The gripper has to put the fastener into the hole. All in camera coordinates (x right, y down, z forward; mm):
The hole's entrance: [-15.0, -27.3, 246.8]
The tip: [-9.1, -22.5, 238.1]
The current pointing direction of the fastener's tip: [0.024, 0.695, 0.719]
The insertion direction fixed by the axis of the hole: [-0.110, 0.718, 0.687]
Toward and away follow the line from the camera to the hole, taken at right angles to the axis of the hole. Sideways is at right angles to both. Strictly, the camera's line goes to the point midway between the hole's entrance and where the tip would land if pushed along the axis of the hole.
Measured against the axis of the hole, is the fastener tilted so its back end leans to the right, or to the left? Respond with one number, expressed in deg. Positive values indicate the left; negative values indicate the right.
8
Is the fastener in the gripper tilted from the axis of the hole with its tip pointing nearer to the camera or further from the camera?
further
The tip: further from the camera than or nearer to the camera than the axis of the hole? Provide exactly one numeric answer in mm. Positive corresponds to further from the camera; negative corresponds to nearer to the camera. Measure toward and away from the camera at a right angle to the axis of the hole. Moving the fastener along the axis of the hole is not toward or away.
-9
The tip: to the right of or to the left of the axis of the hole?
right
